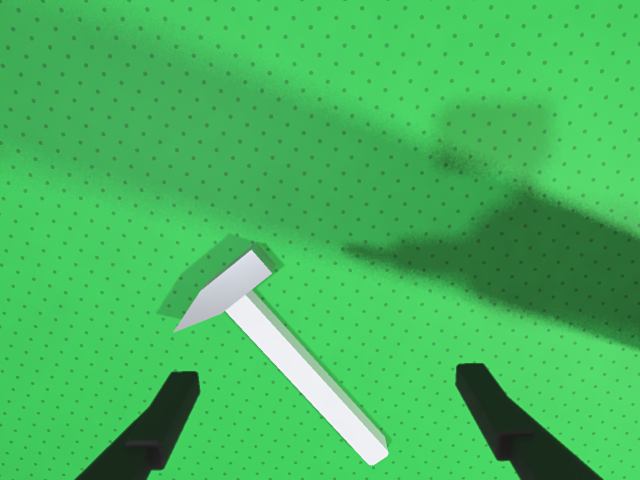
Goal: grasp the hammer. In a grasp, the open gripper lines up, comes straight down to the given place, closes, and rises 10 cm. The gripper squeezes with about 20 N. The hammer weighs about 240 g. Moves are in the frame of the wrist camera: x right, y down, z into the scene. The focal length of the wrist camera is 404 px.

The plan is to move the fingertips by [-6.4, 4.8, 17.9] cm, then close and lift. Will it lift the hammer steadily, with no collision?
No

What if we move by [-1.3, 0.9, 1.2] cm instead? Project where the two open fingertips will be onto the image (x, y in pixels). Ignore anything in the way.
[170, 395] and [400, 389]

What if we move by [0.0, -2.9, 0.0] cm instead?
[199, 279] and [455, 271]
